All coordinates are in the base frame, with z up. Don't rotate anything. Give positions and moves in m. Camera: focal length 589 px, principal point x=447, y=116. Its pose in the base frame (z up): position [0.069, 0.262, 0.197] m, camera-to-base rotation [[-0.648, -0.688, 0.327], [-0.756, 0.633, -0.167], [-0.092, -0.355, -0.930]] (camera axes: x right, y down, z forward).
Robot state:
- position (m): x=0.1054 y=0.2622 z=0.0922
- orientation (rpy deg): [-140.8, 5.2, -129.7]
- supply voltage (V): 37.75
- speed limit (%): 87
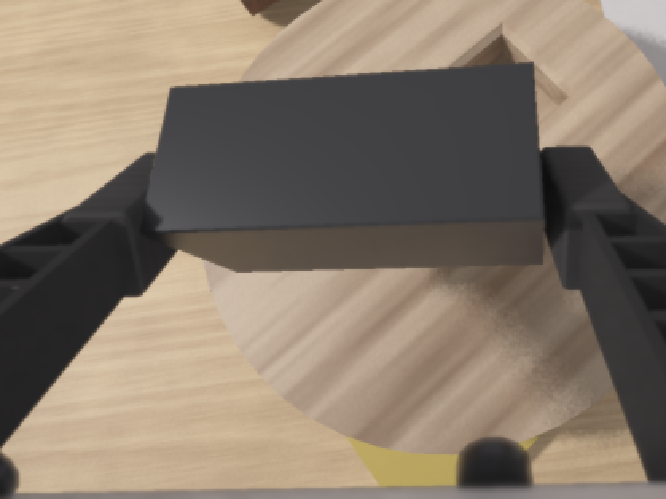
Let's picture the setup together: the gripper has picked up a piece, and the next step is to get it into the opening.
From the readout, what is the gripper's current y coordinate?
0.2622 m
